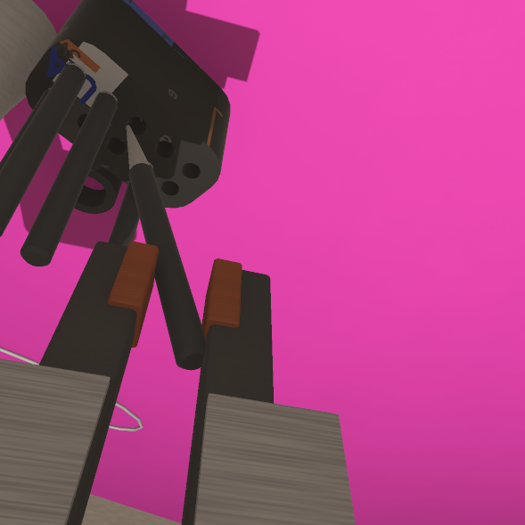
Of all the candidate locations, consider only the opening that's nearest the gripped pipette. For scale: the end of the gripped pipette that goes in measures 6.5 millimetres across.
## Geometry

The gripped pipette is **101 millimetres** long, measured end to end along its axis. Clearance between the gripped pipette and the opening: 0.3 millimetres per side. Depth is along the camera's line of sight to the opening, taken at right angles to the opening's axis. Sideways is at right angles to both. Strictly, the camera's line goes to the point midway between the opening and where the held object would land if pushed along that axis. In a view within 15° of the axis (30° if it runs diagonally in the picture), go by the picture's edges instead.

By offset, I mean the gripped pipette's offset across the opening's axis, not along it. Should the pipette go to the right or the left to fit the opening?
It should go to the right.
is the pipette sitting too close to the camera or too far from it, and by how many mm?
too close to the camera, 2.3 mm
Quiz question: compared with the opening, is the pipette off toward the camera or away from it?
Toward it
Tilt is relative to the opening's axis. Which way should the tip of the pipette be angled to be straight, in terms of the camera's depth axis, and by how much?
Toward the camera, 14°
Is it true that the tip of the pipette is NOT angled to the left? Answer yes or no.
no
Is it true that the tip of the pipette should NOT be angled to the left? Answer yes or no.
yes
